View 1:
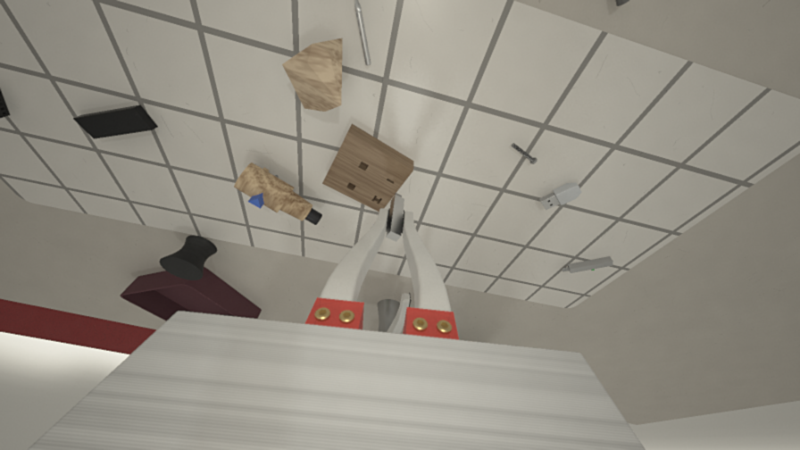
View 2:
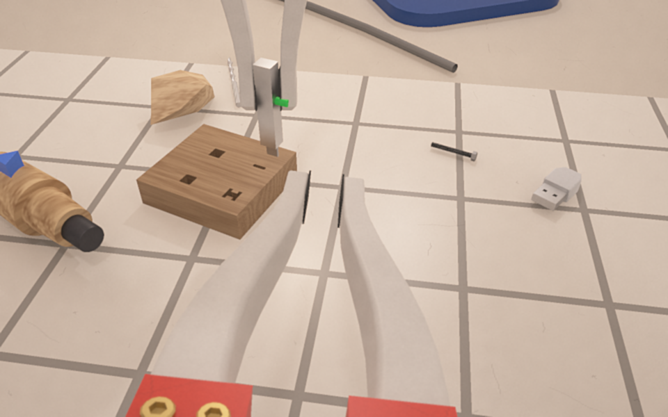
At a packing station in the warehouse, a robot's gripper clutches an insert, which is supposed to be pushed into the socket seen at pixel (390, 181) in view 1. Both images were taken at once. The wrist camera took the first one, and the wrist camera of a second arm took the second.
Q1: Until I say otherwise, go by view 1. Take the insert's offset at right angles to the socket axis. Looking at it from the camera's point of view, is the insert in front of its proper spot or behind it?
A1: behind
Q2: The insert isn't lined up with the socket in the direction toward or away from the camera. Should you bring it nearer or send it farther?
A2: Nearer
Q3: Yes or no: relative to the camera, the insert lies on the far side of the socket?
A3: Yes
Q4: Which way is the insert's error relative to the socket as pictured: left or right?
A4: Right
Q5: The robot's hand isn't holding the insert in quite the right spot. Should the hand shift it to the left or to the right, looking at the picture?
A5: It should shift it to the left.
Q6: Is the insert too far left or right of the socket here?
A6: right
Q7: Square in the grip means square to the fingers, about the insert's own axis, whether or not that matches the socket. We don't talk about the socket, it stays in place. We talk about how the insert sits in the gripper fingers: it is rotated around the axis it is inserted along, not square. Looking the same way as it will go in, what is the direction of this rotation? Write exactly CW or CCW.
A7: CW
